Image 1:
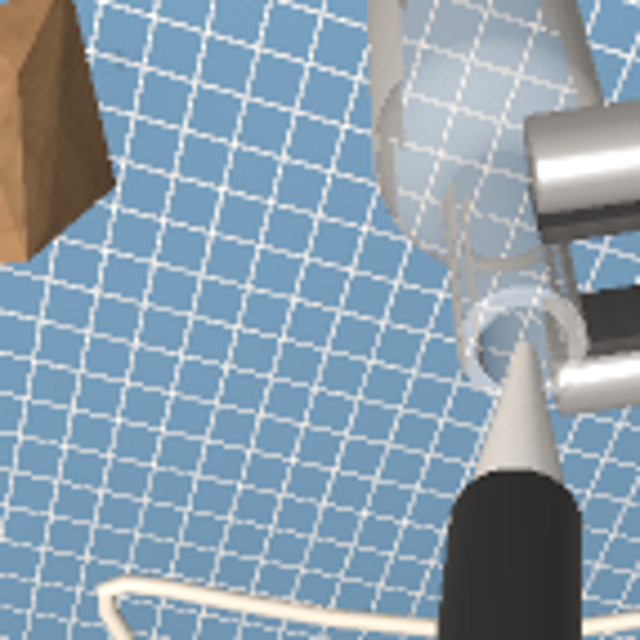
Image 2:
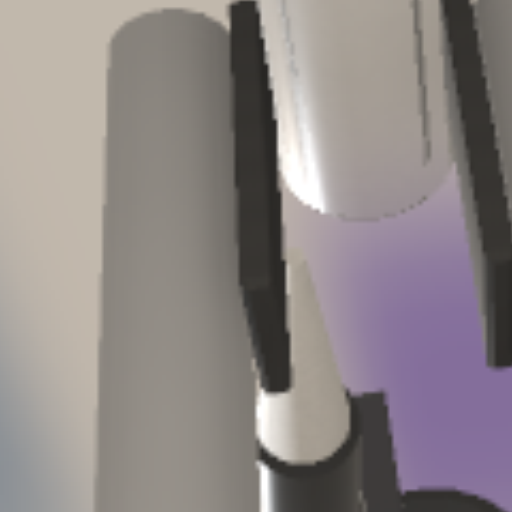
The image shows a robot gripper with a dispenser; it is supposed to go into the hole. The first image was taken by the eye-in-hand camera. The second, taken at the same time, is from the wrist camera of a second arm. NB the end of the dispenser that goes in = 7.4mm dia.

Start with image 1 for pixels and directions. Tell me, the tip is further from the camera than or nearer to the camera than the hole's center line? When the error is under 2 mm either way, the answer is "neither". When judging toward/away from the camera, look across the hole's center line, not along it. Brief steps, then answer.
Image 1: tip at (526, 349), hole at (523, 349)
Image 2: tip at (293, 256), hole at (367, 150)
Let g be the gap along the axis, d the offset away from image 1's camera, and s the offset to the right in image 1
s ≈ 0.2 mm
In image 1 it looks 0.1 mm out along the axis: 0.49 g + 0.87 d = 0.1
In image 2 it looks 6.3 mm out along the axis: 0.62 g + 0.03 d + 0.78 s = 6.3
Solving: g = 10.2 mm, d = -5.6 mm
=> nearer

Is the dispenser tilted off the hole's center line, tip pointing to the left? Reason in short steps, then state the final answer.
Tip at (526, 349)
30 mm back along its center line: (514, 557)
If it were straight, that would be at (561, 579)
The difference has a component of 43.6 px to the left
At about 15.28 px/mm, that's 43.6 / 15.28 = 2.9 mm
Its tail end leans asin(2.9 / 30) = 6° that way, so its tip points to the right
=> no

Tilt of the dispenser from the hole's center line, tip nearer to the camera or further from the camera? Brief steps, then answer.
If it were straight, the dispenser would be seen about 30° from end-on
It's seen about 26° from end-on
Its tail end leans 30 - 26 = 4° nearer to the camera, so its tip points further from the camera
=> further
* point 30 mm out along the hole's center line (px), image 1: (555, 558)
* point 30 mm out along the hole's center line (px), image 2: (397, 400)
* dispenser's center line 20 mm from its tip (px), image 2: (301, 389)
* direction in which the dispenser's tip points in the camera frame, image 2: [0.02, -0.62, -0.79]
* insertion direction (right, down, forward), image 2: [-0.06, -0.68, -0.73]
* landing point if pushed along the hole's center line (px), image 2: (276, 162)
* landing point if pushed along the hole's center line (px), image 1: (516, 287)
